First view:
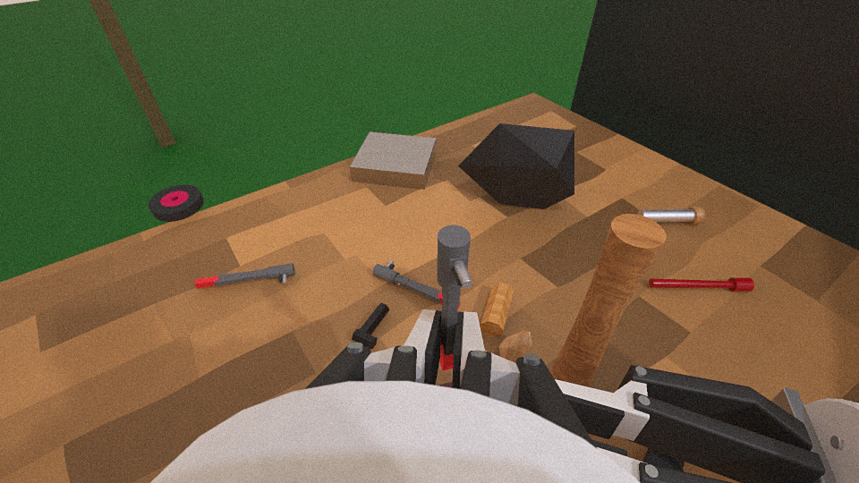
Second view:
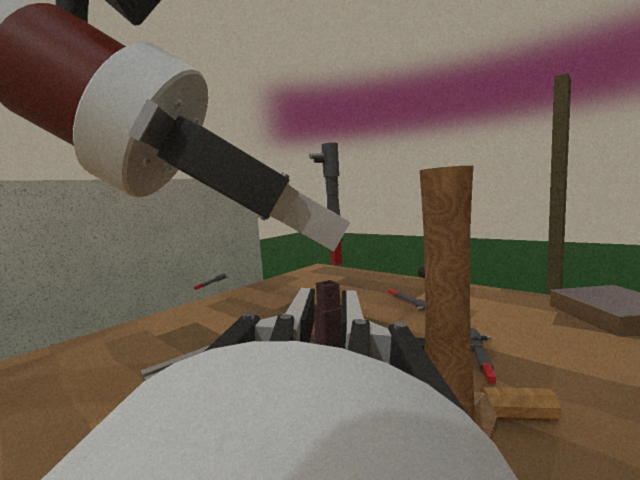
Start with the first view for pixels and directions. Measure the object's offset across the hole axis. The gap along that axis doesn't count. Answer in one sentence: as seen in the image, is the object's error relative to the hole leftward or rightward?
Its error is leftward.
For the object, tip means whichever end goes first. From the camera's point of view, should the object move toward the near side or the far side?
Toward the near side.
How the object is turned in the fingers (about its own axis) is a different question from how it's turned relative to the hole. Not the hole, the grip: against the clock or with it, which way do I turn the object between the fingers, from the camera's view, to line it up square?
with
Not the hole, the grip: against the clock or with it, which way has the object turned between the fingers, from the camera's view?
against
